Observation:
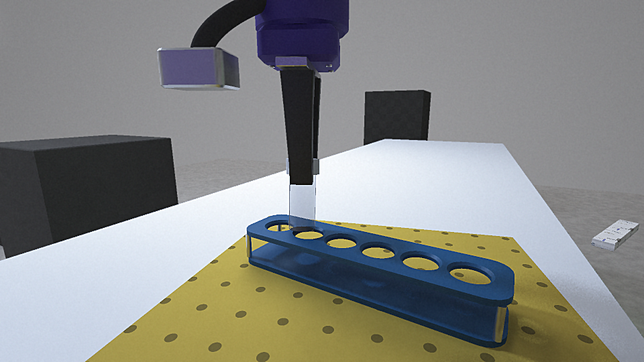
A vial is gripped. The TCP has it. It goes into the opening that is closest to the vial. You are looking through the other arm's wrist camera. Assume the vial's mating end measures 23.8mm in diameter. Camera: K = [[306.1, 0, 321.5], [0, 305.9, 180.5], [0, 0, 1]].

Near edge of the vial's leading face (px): x=302, y=232
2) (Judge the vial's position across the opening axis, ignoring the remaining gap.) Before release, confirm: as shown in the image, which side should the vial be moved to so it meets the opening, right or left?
Right
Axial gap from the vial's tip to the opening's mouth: 2.8 mm
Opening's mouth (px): x=309, y=232
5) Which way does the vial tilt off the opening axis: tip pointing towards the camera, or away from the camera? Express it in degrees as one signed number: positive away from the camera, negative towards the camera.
-8
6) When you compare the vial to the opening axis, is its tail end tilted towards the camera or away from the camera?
Away
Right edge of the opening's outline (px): x=323, y=231
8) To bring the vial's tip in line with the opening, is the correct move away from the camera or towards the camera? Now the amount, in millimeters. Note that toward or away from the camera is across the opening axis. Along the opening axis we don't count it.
Hard to tell from this view: probably between 3.0 mm towards and 8.0 mm away. A closer look or another angle would help.
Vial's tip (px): x=302, y=229
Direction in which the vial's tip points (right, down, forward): [-0.02, 1.00, 0.09]
